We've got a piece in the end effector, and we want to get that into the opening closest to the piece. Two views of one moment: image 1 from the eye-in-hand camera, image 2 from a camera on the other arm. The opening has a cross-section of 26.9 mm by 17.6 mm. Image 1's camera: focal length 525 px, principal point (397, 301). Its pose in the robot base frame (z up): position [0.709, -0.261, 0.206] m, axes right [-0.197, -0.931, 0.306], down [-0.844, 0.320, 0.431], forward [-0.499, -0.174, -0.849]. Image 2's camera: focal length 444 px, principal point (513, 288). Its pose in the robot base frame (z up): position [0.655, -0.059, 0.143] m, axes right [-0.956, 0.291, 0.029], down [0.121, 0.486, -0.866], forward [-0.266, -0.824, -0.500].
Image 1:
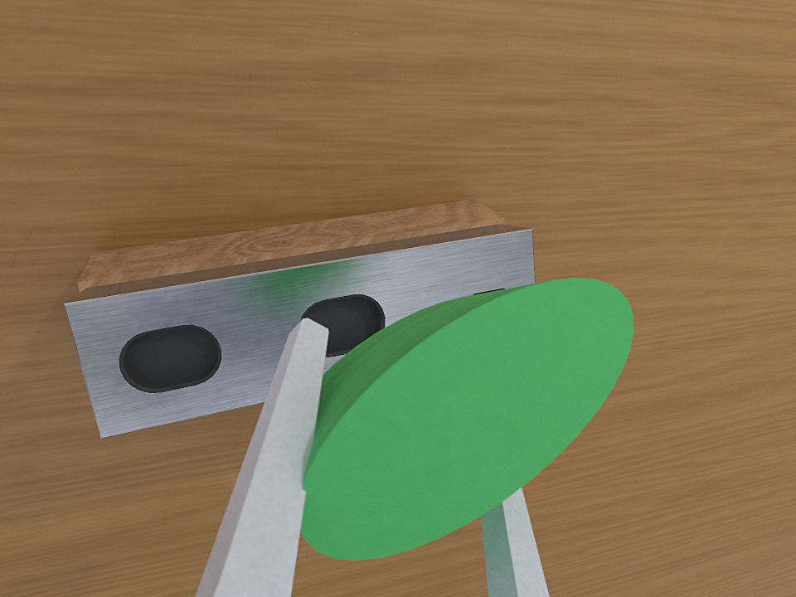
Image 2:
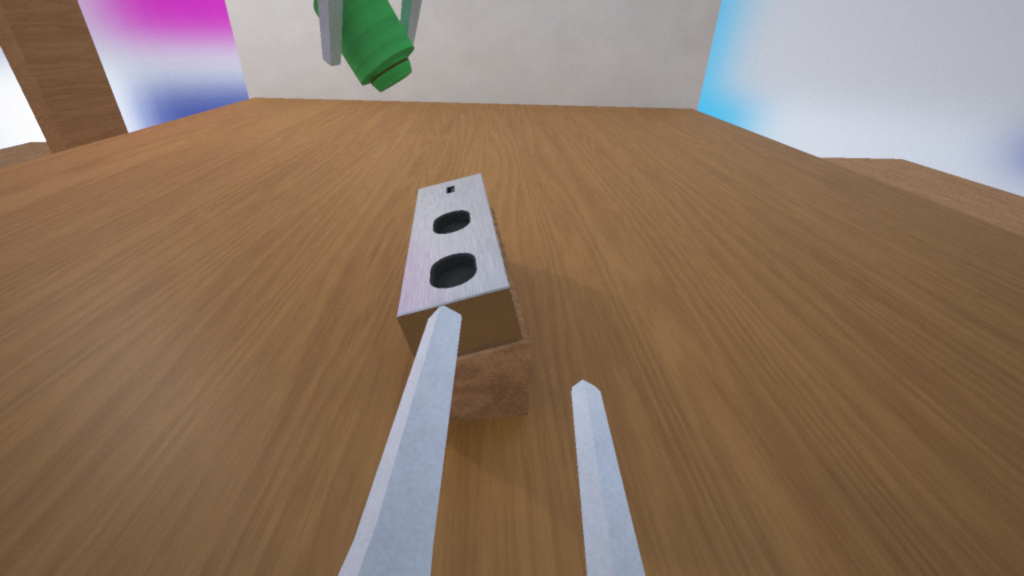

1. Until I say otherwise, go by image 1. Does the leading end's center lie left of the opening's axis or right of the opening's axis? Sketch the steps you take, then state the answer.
Leading end at (399, 385), opening at (343, 325)
Gap along the axis ≈ 67.7 mm
Pushed straight in, it lands at (338, 311)
Its miss has a component of 4.2 px left
Scale that way ≈ 3.04 px/mm
Offset = 4.2 / 3.04 = 1.4 mm
Final answer: Left

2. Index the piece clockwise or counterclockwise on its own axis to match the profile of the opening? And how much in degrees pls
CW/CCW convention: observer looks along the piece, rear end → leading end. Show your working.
Across its leading end, its midline runs from (381, 354) to (416, 416)
Matched to the opening, that would run from (392, 349) to (406, 420)
So it's rolled about 19° counterclockwise
Final answer: Clockwise, 19 deg

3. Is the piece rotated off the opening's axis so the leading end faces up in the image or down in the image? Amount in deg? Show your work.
Leading end at (399, 385)
30 mm back along its center line: (464, 400)
If it were straight, that would be at (457, 455)
The difference has a component of 50.4 px up in the image
At about 6.17 px/mm, that's 50.4 / 6.17 = 8.2 mm
Its rear end leans asin(8.2 / 30) = 16° that way, so its leading end points down in the image
Final answer: Down, 16 deg

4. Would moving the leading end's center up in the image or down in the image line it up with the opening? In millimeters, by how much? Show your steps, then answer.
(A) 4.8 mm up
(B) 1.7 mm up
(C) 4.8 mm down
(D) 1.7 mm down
Leading end at (399, 385), opening at (343, 325)
Gap along the axis ≈ 67.7 mm
Pushed straight in, it lands at (338, 311)
Its miss has a component of 14.3 px up in the image
Scale that way ≈ 2.98 px/mm
Offset = 14.3 / 2.98 = 4.8 mm
Final answer: C

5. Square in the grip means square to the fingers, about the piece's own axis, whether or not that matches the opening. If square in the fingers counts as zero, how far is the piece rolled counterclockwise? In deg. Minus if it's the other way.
-33

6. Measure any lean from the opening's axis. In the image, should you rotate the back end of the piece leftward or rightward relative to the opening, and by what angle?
Leftward, 3°

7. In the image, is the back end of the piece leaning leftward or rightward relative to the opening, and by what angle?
Rightward, 3°

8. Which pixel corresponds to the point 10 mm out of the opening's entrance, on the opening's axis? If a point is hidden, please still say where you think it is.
(349, 333)

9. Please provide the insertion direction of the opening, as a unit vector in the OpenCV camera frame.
[-0.29, -0.20, 0.94]

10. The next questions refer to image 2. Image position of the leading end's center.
(395, 82)

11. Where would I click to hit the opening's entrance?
(451, 221)

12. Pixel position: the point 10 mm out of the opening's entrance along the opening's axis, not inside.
(445, 203)

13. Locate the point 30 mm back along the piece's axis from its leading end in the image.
(352, 9)

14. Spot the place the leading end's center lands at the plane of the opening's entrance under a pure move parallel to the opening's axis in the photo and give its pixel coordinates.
(442, 224)

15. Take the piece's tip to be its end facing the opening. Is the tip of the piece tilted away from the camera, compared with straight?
No

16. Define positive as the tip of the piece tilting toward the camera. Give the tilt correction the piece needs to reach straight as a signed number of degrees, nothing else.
-7
